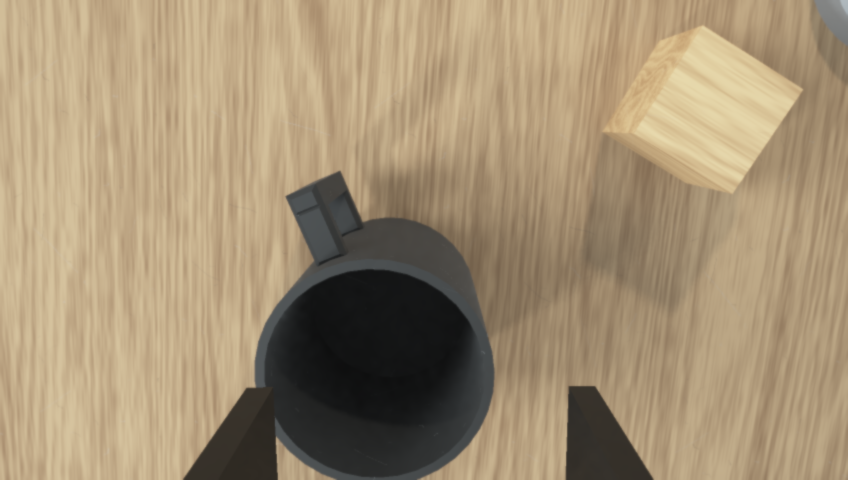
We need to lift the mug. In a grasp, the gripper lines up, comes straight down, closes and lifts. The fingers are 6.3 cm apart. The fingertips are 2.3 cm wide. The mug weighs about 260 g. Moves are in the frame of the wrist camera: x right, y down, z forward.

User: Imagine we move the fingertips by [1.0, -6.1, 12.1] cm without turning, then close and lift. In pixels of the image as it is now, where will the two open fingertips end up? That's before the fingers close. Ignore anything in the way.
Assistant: [369, 194] and [524, 193]

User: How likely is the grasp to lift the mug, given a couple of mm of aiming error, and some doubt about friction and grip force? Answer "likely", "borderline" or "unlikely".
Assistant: unlikely
